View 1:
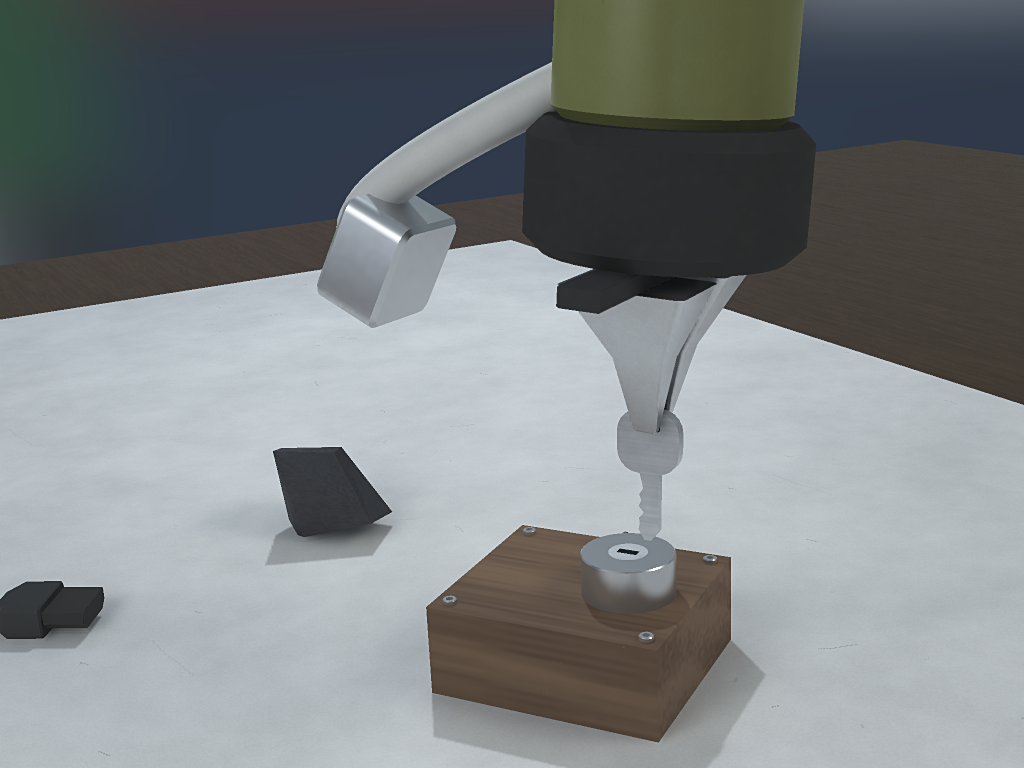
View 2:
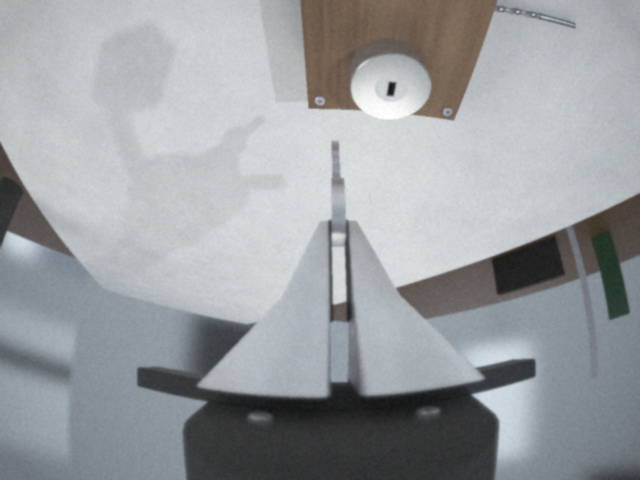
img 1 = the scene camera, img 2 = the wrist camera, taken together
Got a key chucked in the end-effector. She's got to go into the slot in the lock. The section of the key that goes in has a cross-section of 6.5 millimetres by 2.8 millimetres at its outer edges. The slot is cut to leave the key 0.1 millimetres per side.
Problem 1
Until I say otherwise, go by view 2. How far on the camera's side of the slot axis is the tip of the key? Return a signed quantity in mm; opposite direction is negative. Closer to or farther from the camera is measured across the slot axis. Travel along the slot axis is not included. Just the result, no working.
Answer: -12.1
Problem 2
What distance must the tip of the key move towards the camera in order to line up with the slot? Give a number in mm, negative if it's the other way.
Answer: 12.1
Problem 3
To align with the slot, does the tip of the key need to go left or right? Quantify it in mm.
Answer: 22.3 mm right
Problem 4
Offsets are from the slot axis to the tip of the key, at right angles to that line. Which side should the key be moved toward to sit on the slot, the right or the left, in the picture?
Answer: right
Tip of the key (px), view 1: (649, 538)
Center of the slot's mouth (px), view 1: (628, 551)
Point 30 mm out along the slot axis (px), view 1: (626, 462)
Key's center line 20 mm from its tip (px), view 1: (649, 474)
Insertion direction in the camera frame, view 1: [0.04, 0.95, 0.30]
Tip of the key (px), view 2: (334, 142)
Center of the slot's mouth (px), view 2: (391, 89)
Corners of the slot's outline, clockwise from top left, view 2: (388, 81), (396, 82), (394, 96), (386, 95)
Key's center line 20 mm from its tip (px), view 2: (336, 185)
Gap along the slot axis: 15.3 mm
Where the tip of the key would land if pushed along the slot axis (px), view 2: (335, 116)
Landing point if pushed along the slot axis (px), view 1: (650, 585)
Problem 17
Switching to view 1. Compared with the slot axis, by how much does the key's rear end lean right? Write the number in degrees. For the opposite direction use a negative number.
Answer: 1
